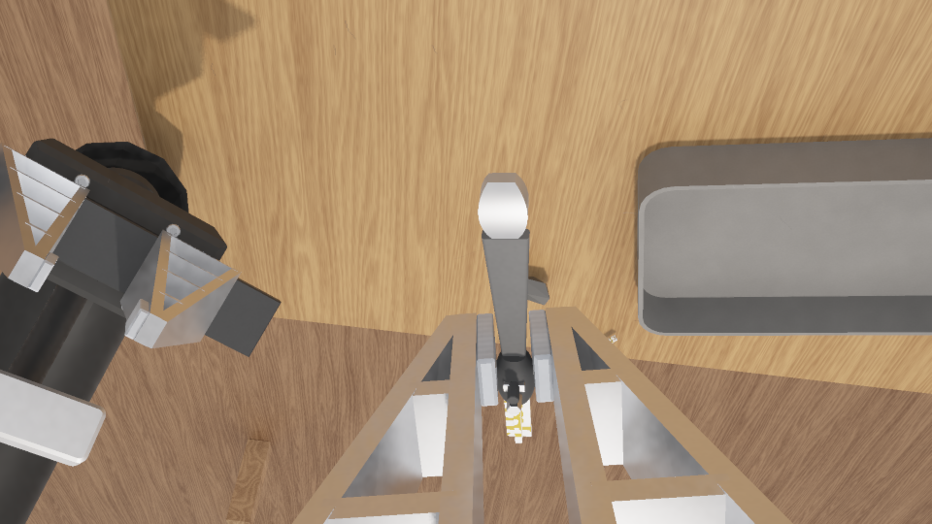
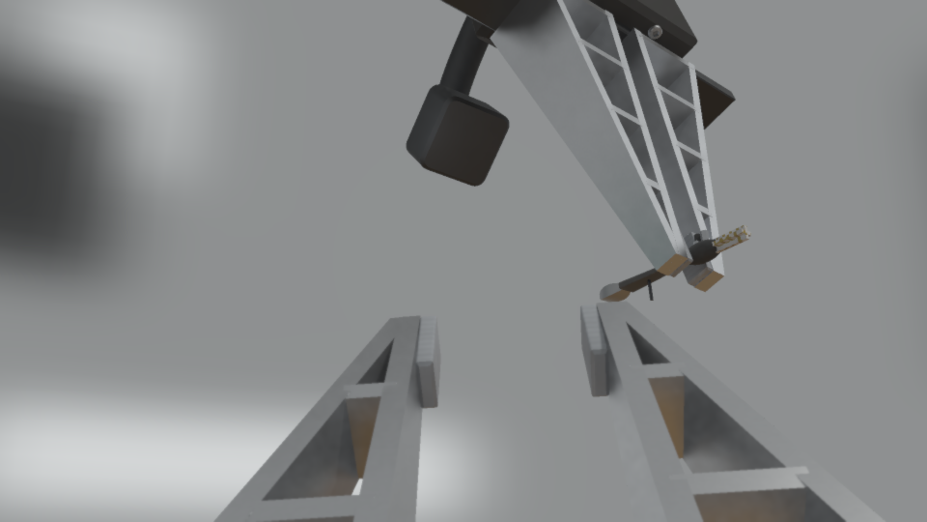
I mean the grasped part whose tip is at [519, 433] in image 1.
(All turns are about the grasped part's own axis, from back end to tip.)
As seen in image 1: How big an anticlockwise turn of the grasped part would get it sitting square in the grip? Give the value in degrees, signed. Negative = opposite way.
7
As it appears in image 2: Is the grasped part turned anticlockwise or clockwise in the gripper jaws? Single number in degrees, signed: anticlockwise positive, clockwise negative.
7
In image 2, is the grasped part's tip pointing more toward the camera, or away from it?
Toward
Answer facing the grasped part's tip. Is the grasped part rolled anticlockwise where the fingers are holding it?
Yes
